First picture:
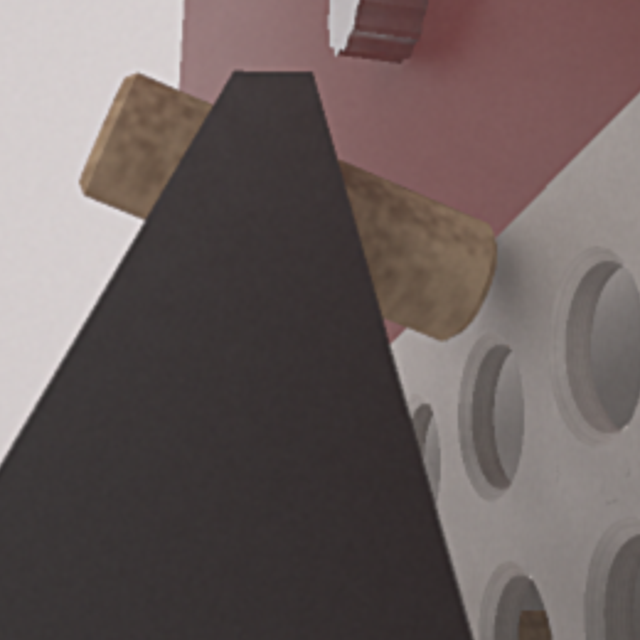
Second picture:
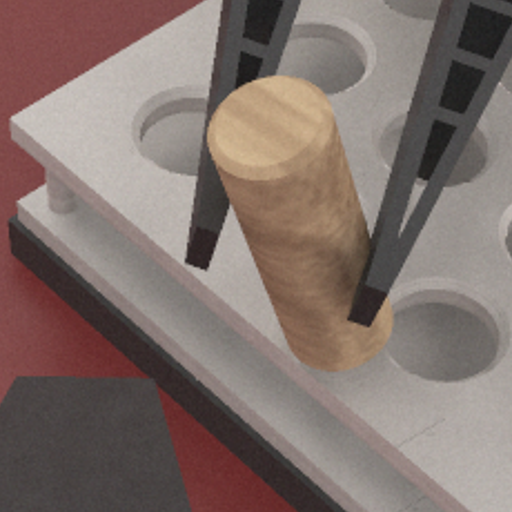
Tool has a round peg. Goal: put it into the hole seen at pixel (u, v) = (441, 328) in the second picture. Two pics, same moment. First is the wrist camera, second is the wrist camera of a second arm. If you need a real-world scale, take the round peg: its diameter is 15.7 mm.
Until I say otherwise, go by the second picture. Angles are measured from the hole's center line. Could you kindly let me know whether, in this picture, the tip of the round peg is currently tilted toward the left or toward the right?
The tip is tilted toward the right.
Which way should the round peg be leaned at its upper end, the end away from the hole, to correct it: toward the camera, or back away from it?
Back away from it
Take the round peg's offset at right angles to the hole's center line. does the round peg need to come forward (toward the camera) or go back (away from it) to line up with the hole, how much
back, 6.5 mm
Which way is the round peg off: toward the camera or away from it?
Toward the camera, 6.5 mm.
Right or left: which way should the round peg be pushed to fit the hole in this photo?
It should be pushed to the right.
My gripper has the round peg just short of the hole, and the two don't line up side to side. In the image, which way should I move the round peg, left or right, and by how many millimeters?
Right, 14.5 mm
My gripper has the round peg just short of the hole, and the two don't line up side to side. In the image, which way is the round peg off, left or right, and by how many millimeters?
Left, 14.5 mm
